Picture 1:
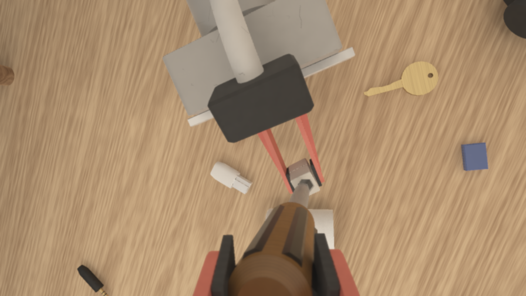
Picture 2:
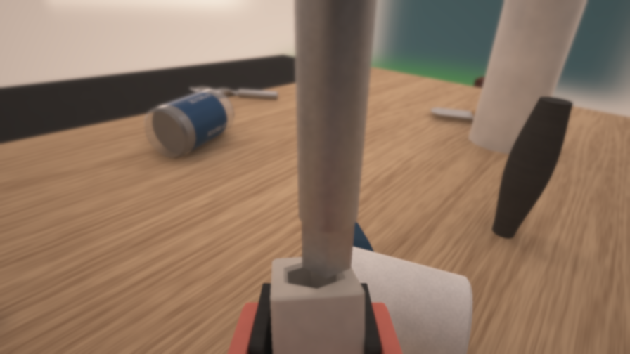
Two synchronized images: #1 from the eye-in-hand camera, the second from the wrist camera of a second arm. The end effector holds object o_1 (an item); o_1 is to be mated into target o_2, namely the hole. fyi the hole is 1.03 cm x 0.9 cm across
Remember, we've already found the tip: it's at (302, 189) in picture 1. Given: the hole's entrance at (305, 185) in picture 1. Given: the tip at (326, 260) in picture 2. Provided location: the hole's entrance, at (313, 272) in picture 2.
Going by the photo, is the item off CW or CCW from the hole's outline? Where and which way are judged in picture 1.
It's off 8° CW.
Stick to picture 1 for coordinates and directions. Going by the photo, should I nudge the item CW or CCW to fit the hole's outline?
Nudge it 8° CCW.
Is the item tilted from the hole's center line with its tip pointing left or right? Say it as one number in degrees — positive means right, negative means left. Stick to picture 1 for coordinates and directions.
5
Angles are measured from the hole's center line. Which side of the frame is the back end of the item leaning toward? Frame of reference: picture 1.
Left
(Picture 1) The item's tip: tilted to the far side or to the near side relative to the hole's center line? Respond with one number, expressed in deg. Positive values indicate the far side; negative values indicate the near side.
21
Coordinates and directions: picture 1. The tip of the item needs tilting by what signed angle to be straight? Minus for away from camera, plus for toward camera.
+21°
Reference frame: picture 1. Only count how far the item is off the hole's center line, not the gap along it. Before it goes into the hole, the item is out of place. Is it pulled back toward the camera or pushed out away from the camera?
Pushed out
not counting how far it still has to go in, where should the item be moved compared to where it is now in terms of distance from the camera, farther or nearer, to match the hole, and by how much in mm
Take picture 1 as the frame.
nearer, 1 mm
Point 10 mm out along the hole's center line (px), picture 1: (307, 193)
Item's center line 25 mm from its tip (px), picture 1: (300, 196)
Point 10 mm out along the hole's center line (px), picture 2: (311, 217)
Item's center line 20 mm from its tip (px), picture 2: (329, 157)
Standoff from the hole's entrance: 2 mm
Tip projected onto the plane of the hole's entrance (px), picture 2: (326, 271)
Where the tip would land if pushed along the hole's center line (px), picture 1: (302, 187)
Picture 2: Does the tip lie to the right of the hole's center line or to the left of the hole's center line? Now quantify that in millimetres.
2 mm right
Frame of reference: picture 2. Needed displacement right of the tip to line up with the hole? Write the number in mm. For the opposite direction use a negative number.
-2
